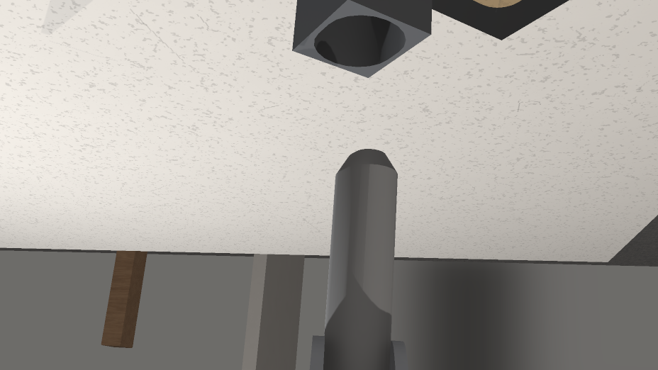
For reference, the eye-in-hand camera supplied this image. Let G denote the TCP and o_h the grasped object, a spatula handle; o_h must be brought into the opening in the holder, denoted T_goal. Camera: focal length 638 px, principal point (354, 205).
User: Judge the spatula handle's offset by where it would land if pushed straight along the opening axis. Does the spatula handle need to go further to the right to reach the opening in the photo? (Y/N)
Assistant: N

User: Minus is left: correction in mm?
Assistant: -2.9 mm

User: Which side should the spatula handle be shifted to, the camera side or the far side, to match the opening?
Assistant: The far side, 2.5 mm.

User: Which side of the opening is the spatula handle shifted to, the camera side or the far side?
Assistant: The camera side, 2.5 mm.

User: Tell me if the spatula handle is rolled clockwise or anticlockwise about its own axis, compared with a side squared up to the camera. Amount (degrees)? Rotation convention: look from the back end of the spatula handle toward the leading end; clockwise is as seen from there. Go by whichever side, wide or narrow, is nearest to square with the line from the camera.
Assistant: clockwise, 32°

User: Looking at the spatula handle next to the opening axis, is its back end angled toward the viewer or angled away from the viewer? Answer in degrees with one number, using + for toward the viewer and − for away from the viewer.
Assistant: 0
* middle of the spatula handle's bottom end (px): (367, 156)
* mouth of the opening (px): (359, 42)
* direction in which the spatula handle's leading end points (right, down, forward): [0.06, -0.96, 0.29]
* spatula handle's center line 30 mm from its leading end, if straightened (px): (358, 311)
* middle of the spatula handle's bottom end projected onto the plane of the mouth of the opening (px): (373, 37)
